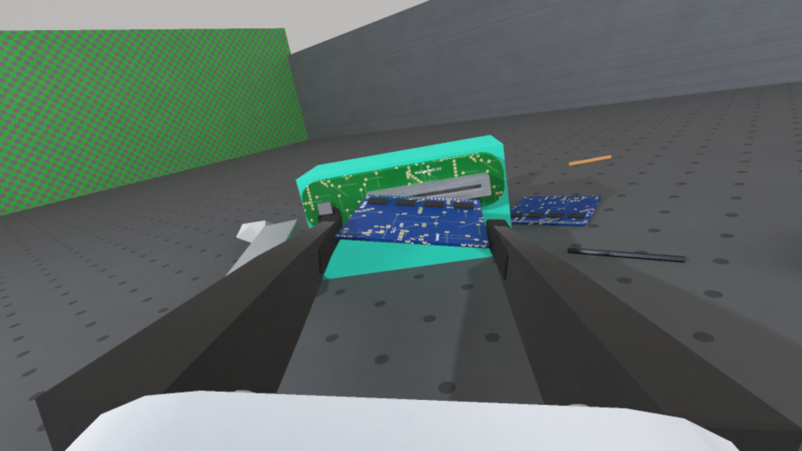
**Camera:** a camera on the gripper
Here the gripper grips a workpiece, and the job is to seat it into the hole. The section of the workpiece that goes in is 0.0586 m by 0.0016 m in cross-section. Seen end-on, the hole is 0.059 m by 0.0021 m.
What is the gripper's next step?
Tilt the workpiece's tail end 3° right, pivoting on its leading end. Roll it 11° counterclockwise, as seen from its tail end. Shift the workpiece 2.5 mm right and 0.7 mm down in the image. Then push it straight in.
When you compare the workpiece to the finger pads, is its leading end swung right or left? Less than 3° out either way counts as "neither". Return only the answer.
right
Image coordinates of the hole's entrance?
(427, 195)
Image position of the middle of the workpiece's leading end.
(422, 198)
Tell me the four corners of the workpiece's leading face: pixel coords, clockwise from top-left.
(369, 194), (477, 199), (477, 202), (369, 197)
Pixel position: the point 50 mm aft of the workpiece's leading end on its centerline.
(413, 231)
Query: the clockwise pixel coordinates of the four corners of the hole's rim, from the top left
(376, 201), (480, 184), (480, 188), (376, 204)
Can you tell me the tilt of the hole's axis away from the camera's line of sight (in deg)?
14°
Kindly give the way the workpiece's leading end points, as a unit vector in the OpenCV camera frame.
[0.13, -0.33, 0.93]
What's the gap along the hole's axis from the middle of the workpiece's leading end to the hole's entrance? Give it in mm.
Can't tell exactly from nearly end-on: about 0 to 20 mm. A side view would settle it.
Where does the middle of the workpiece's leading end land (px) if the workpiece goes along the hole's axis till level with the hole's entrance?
(423, 193)
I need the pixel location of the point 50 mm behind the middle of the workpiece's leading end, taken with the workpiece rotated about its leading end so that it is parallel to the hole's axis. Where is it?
(420, 230)
